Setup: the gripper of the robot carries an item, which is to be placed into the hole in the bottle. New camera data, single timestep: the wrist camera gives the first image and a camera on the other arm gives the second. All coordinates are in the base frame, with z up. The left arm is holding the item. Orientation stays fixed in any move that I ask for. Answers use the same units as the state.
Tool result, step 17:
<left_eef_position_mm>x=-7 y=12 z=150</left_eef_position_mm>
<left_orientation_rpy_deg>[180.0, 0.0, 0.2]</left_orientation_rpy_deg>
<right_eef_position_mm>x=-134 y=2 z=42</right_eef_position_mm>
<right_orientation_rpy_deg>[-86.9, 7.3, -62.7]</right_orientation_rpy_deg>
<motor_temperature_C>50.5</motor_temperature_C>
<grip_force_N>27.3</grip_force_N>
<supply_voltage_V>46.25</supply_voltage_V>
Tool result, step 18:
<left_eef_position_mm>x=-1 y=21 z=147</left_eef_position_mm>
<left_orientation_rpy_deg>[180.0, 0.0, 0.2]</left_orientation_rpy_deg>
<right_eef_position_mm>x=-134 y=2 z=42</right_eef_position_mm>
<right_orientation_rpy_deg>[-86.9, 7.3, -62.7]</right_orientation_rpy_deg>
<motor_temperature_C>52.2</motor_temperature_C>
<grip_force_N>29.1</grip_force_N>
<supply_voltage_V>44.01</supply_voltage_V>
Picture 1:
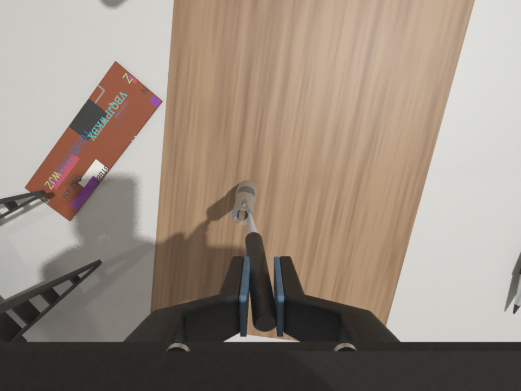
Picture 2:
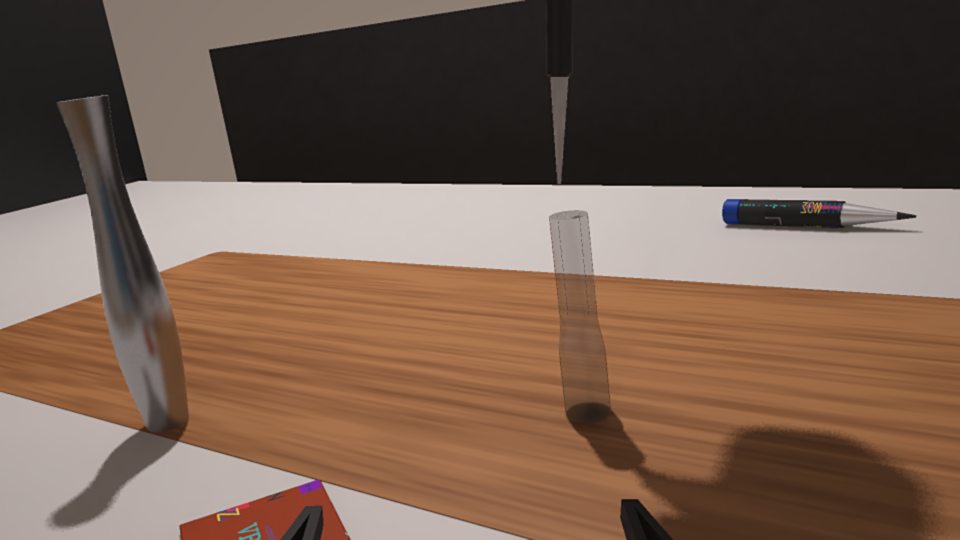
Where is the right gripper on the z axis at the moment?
42
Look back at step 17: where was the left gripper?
x=-7 y=12 z=150
